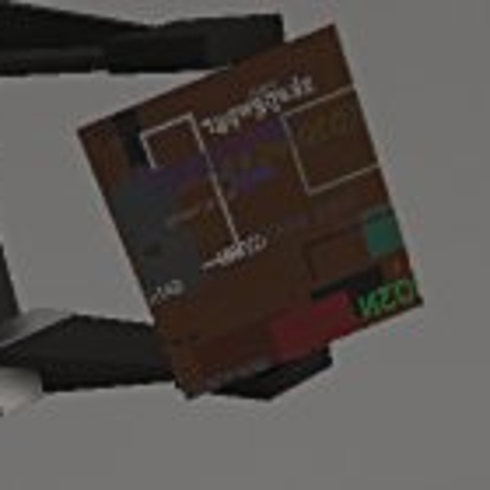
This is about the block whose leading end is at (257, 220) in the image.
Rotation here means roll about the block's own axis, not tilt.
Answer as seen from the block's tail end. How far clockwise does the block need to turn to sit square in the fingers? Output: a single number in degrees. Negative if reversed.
-11
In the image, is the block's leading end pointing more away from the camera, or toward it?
Toward
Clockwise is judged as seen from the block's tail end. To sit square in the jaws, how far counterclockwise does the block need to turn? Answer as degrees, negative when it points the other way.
11
